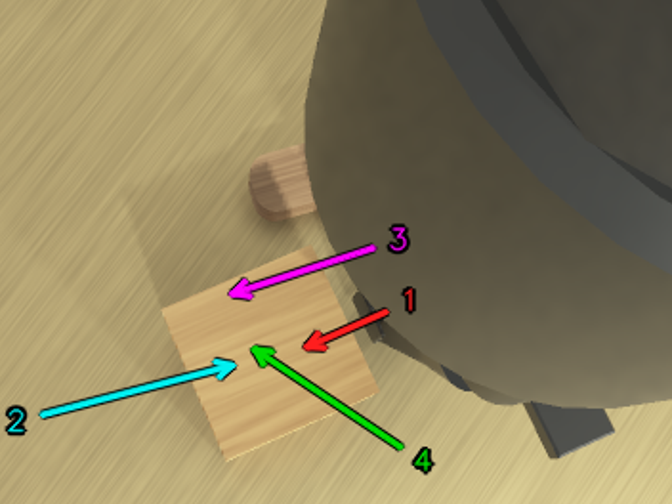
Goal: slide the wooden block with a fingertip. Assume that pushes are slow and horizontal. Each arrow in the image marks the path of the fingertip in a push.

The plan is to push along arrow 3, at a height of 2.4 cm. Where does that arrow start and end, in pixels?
From [372, 248] to [232, 293]

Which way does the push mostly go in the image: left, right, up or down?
left

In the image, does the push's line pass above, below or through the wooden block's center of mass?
Above it

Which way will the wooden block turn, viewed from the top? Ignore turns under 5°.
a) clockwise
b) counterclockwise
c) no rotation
b
